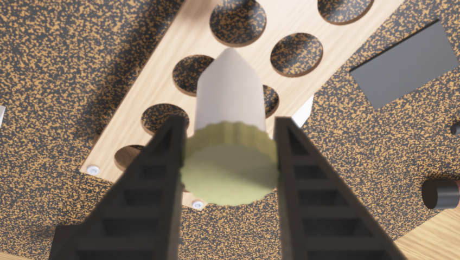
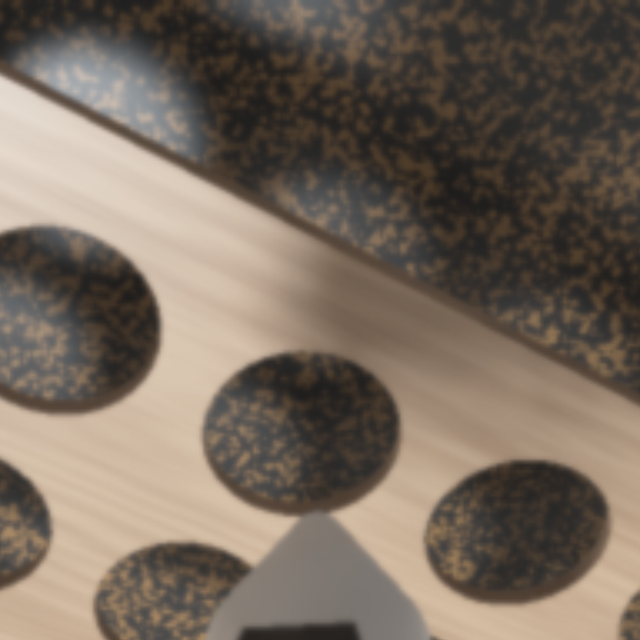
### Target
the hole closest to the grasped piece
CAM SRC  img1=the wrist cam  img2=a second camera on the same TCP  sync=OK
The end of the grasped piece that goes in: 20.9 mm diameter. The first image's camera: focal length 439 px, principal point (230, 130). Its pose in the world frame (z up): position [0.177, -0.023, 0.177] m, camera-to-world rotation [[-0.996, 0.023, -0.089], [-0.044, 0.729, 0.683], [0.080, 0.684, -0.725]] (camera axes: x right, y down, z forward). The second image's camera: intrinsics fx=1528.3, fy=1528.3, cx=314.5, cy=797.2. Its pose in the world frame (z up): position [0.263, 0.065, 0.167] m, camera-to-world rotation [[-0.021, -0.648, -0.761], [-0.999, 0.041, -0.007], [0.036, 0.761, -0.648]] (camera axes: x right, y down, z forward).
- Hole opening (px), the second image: (302, 437)
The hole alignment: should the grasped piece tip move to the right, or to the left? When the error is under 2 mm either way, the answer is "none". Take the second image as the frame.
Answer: none
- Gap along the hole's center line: 23 mm
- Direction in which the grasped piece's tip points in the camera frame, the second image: [0.00, -0.71, 0.71]
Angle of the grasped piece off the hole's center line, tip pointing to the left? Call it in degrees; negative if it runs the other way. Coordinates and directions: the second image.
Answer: -2
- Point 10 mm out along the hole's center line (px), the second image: (304, 493)
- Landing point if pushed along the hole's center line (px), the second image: (310, 399)
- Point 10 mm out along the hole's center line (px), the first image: (240, 36)
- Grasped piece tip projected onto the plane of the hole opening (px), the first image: (225, 20)
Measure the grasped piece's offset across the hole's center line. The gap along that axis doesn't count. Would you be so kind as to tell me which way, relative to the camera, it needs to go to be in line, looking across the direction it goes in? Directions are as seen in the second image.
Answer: Away from the camera
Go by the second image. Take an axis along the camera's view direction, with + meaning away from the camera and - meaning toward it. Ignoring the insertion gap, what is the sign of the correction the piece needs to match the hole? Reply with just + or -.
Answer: +
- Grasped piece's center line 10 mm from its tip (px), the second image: (318, 594)
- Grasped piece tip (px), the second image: (317, 533)
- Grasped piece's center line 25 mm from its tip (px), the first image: (229, 100)
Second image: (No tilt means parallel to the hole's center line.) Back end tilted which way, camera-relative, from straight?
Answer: Toward the camera.
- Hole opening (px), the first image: (238, 23)
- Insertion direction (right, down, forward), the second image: [-0.04, -0.76, 0.65]
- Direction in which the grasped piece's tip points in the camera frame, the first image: [0.00, -0.71, 0.71]
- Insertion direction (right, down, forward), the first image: [-0.08, -0.68, 0.73]
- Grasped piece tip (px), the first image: (229, 53)
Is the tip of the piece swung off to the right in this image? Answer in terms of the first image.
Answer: Yes.
